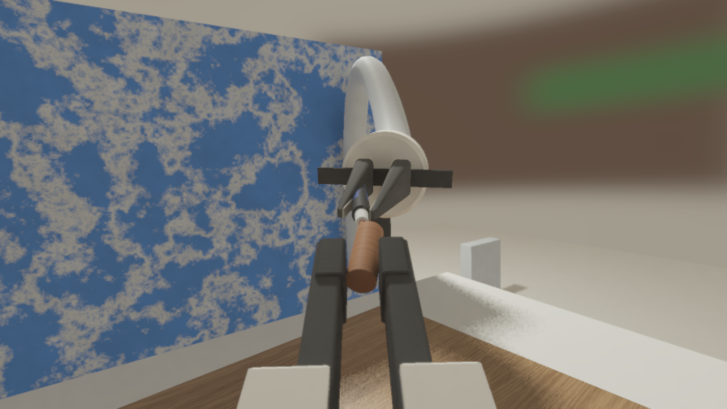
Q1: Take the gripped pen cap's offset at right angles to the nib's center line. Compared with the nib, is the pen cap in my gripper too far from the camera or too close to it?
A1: It's too close to the camera.
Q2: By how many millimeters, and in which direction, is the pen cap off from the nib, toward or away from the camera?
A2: 2 mm toward the camera
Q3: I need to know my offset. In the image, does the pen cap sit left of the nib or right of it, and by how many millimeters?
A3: Right of it, 3 mm
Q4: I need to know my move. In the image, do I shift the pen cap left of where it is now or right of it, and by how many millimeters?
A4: Left of it, 3 mm
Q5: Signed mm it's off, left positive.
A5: -3 mm
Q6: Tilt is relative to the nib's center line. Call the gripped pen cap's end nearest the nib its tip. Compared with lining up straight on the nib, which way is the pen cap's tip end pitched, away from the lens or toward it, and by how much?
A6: Toward the lens, 15°
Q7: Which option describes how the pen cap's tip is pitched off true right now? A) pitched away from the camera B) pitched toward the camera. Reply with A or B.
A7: B
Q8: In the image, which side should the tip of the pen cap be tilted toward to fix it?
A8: Left
